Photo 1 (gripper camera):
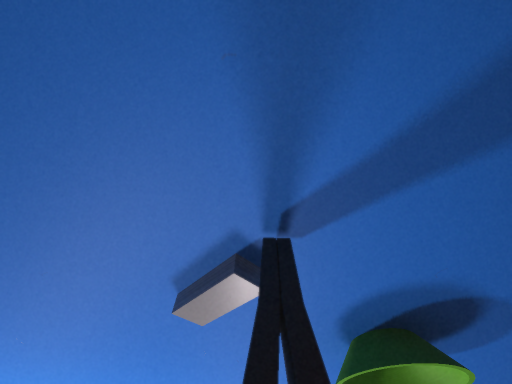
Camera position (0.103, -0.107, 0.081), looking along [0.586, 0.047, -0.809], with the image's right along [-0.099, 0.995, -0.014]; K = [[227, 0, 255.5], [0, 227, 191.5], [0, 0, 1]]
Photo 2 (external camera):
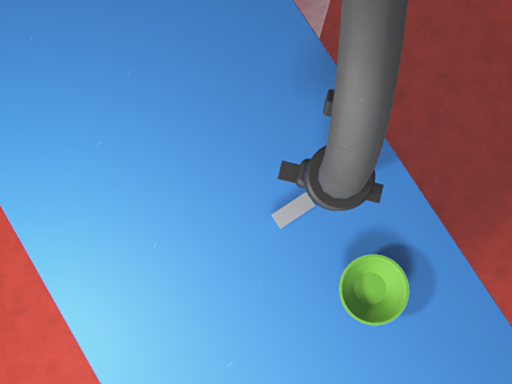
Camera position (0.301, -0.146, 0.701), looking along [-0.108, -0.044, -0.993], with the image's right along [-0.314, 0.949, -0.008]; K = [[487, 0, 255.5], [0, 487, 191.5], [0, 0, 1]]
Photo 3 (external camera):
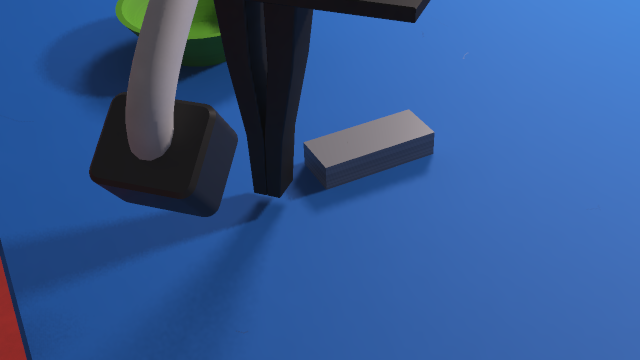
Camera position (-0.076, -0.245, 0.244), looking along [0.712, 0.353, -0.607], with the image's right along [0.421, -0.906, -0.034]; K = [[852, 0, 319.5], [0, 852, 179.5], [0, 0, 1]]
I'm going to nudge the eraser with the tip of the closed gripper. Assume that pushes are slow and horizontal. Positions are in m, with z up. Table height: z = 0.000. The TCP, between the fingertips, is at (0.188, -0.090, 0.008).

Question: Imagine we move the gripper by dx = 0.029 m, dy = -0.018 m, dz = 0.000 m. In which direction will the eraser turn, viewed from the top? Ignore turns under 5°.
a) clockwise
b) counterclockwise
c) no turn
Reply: c

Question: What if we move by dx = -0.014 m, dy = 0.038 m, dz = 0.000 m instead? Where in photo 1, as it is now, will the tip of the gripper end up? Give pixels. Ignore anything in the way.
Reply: (361, 234)
